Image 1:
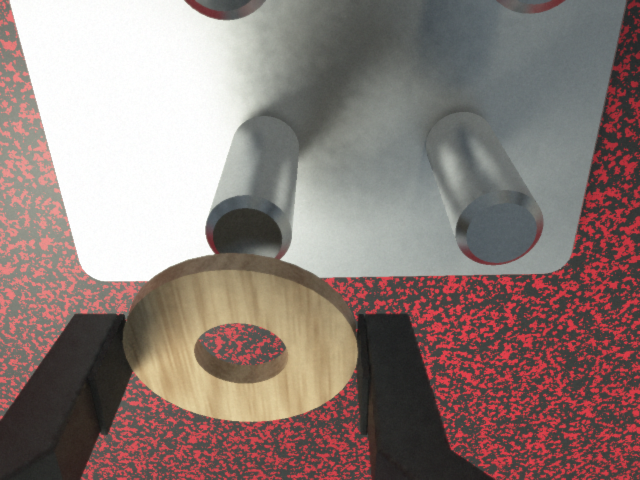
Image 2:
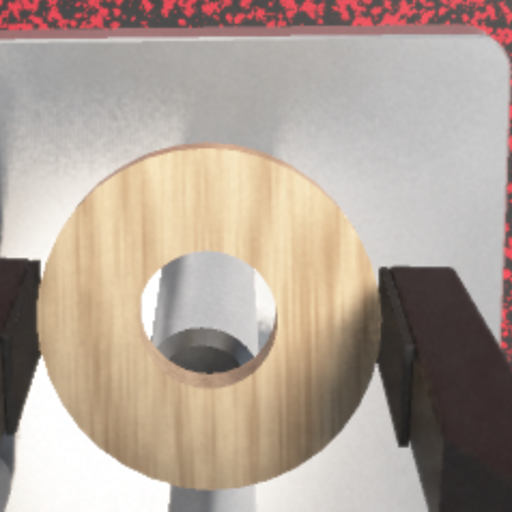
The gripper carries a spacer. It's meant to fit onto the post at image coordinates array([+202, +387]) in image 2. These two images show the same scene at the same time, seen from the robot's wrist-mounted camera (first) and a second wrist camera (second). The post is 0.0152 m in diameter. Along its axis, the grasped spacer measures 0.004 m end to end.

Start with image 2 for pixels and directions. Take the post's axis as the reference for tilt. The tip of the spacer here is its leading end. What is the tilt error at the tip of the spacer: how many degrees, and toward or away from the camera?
8.9° away from the camera
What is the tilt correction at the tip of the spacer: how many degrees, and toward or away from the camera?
8.9° toward the camera
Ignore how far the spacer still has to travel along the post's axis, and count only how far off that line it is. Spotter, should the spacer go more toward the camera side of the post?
No
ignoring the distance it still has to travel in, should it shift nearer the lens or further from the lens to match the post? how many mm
further from the lens, 15.3 mm
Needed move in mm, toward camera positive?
-15.3 mm
